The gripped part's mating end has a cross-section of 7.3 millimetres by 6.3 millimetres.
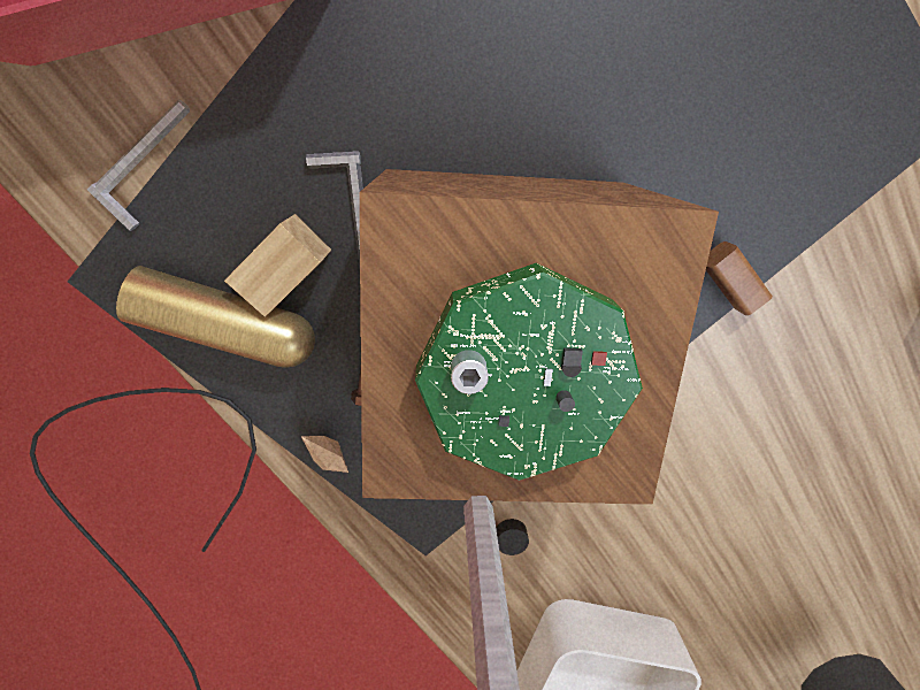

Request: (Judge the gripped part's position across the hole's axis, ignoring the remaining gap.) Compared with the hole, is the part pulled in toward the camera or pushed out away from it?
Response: Pushed out
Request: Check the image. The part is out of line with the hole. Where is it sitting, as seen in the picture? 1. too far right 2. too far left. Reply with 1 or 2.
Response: 2
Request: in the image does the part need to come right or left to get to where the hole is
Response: right
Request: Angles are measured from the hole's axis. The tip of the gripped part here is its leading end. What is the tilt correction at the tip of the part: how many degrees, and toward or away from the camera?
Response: 2° away from the camera
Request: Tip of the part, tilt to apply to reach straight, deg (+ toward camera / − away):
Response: -2°
